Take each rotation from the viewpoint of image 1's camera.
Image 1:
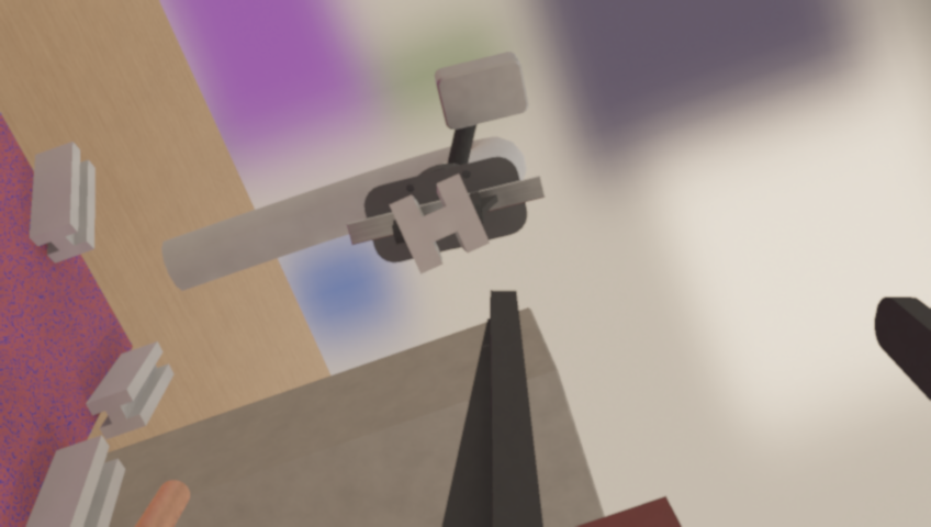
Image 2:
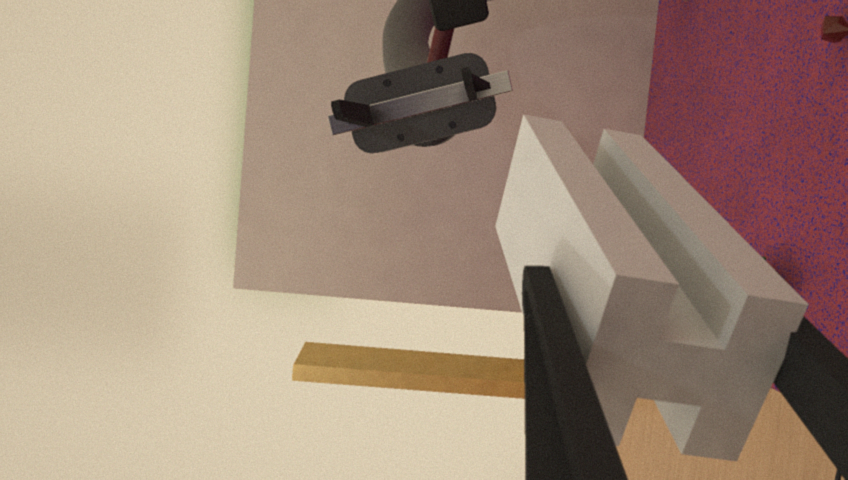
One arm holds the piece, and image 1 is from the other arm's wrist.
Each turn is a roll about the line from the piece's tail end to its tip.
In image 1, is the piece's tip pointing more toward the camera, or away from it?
Toward

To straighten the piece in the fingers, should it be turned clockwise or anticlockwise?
Clockwise
